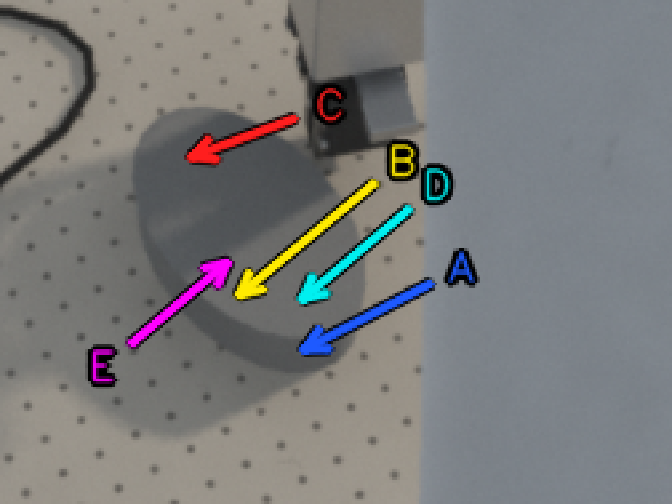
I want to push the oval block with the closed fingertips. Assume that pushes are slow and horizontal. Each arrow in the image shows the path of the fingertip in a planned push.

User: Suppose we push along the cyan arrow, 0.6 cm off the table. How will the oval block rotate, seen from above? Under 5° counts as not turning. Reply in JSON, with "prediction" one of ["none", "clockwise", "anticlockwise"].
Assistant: {"prediction": "clockwise"}
